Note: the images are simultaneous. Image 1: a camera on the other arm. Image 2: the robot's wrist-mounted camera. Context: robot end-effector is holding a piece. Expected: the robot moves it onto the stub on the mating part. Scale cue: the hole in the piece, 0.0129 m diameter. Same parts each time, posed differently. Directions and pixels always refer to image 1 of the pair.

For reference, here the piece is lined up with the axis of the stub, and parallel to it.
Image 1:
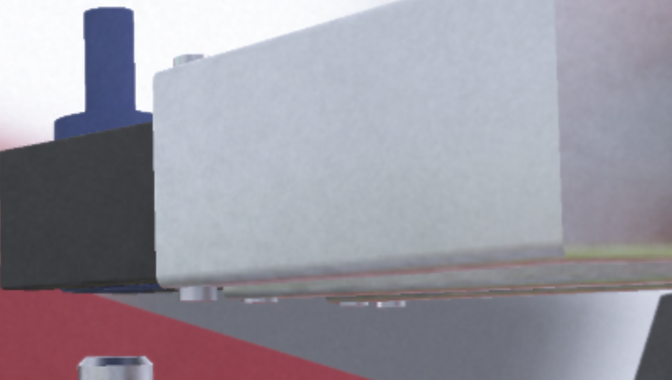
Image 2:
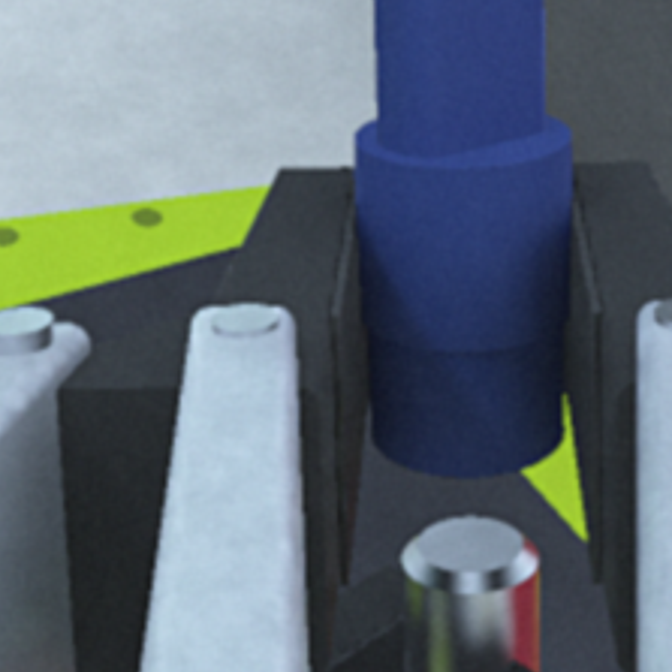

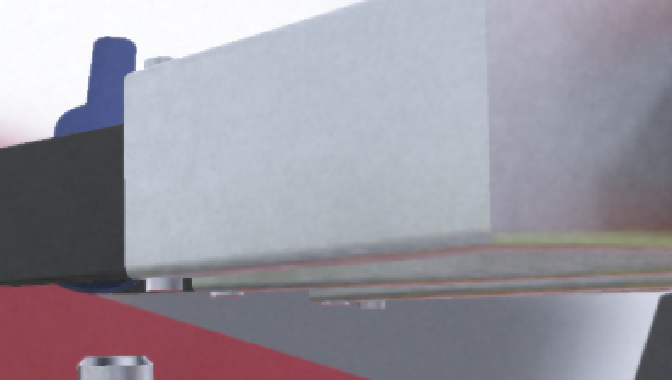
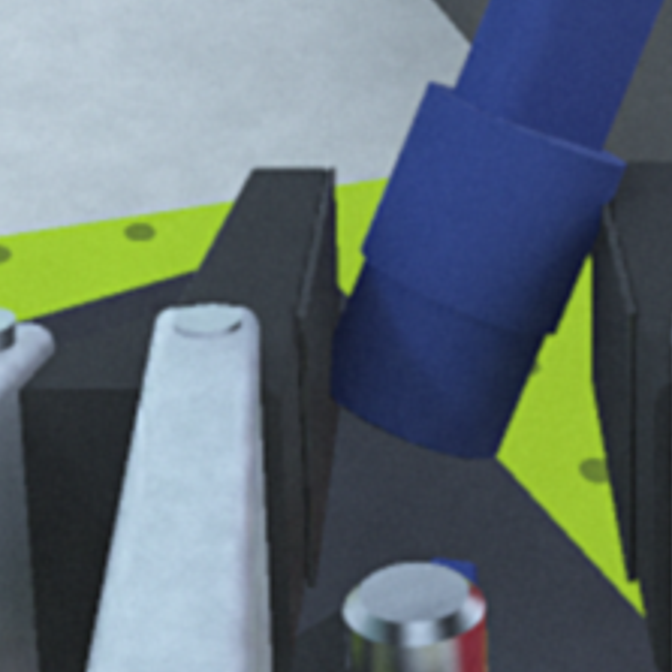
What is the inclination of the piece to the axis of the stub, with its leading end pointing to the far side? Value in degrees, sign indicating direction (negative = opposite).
-26
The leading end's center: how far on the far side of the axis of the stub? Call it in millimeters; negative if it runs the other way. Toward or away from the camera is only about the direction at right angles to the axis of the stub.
2.7
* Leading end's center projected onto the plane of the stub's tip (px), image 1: (92, 356)
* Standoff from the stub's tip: 14.0 mm

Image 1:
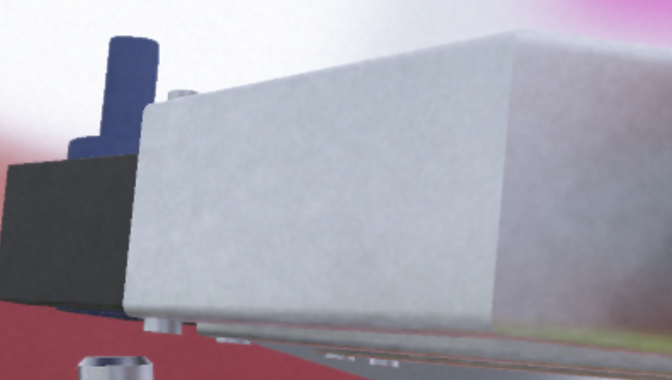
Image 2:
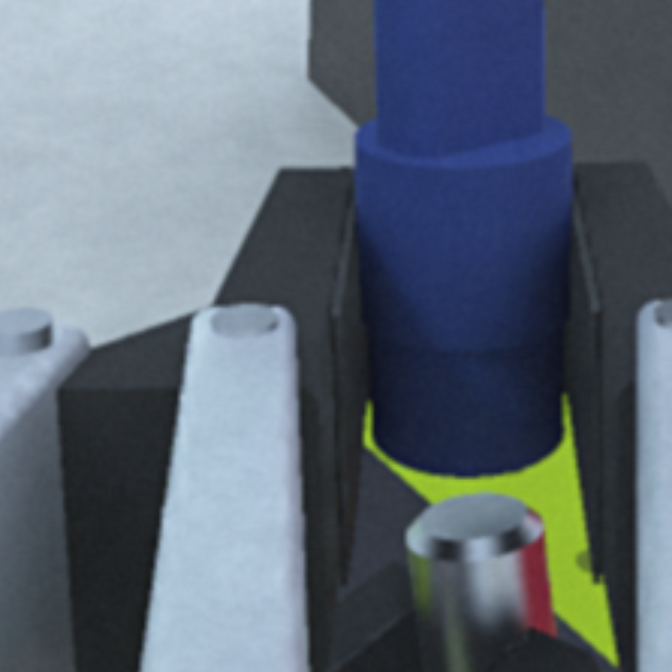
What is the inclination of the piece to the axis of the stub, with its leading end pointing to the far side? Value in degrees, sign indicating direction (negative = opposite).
-1
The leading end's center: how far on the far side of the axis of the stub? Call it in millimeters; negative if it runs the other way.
1.4
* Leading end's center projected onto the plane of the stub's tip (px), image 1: (107, 356)
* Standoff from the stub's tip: 6.7 mm

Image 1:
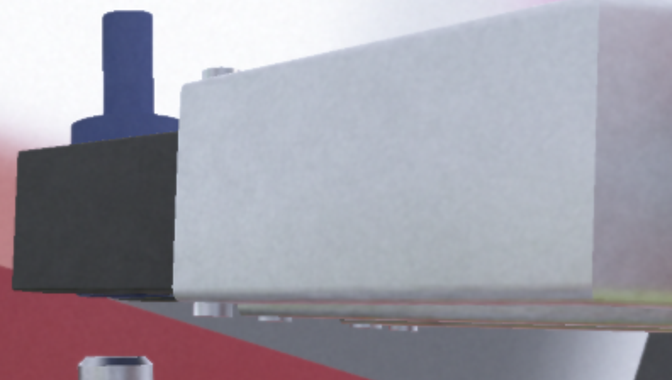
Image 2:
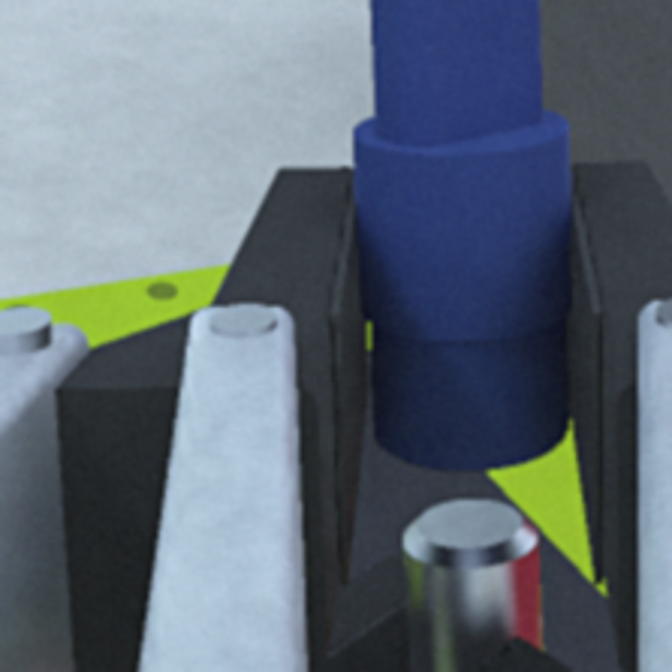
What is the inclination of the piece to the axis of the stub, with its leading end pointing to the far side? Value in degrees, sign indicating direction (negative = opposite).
-1
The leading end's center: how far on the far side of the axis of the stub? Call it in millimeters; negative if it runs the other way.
-1.0
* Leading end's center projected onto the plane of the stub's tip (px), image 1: (130, 356)
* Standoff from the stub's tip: 9.6 mm

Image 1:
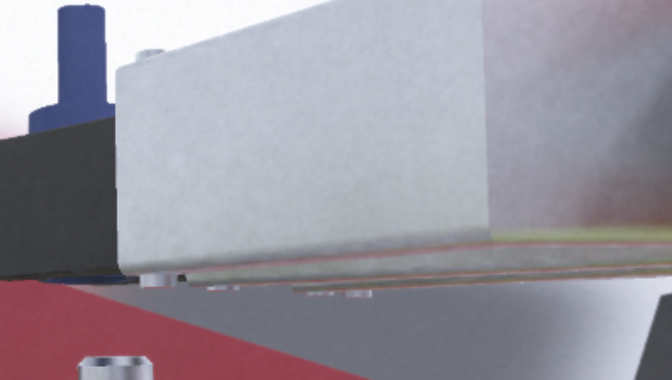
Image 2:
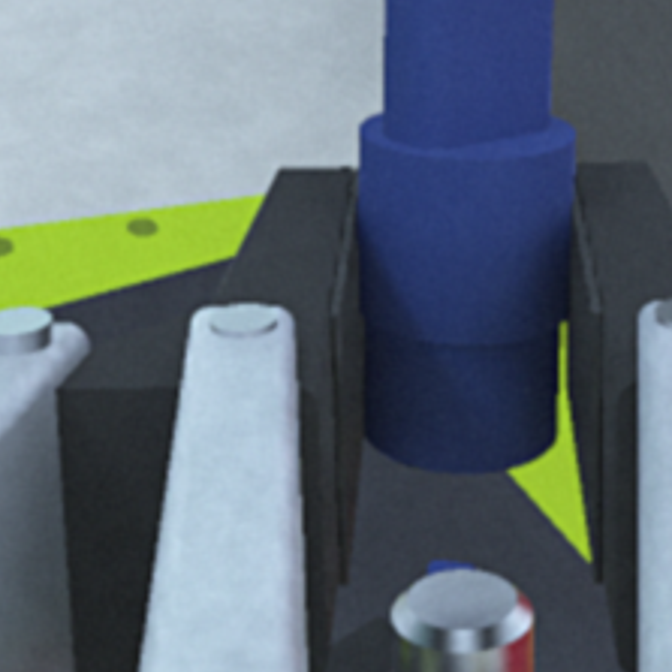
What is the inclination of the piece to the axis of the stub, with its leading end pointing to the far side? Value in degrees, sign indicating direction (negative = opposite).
-3
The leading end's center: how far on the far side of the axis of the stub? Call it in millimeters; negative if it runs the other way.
3.4
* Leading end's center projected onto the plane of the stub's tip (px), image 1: (87, 356)
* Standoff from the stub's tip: 12.5 mm
